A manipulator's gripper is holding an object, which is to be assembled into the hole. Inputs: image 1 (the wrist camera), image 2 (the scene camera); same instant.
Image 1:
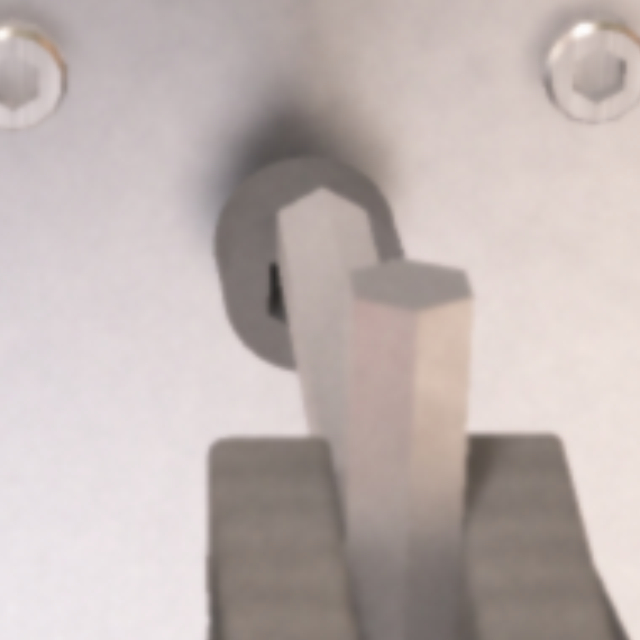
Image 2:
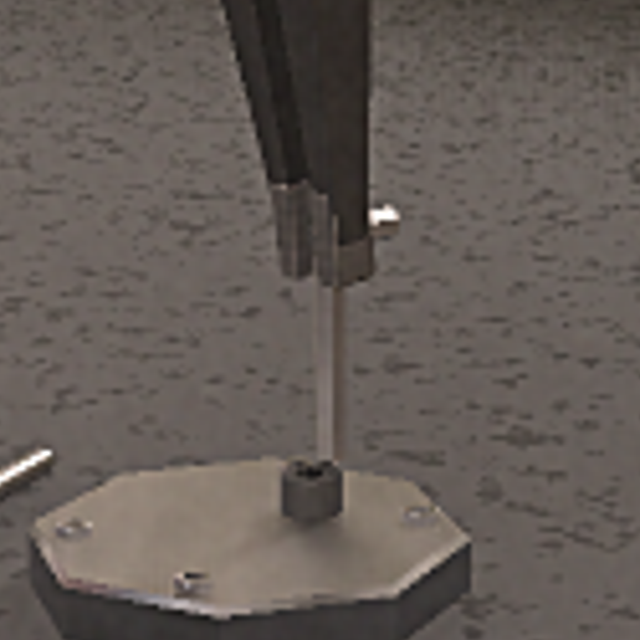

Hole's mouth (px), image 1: (316, 288)
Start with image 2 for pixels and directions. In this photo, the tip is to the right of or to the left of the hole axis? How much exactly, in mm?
3 mm right
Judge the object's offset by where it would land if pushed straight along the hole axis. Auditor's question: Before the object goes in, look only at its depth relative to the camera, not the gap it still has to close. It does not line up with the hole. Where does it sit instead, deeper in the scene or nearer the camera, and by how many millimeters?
Deeper in the scene, 2 mm
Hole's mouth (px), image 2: (311, 472)
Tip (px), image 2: (329, 459)
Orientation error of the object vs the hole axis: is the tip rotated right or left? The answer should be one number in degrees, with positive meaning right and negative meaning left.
0.2
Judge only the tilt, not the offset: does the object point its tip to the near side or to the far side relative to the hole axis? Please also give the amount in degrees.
1.5 deg to the near side
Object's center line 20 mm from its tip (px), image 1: (358, 404)
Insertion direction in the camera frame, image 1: [-0.03, -0.47, 0.88]
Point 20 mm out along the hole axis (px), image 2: (311, 348)
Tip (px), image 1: (320, 232)
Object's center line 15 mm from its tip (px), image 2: (329, 366)
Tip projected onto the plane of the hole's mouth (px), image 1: (318, 221)
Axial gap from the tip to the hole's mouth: 1 mm
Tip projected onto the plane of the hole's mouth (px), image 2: (329, 467)
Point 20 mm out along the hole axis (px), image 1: (361, 470)
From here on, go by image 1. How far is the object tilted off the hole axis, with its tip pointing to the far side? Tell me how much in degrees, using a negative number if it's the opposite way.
1.1
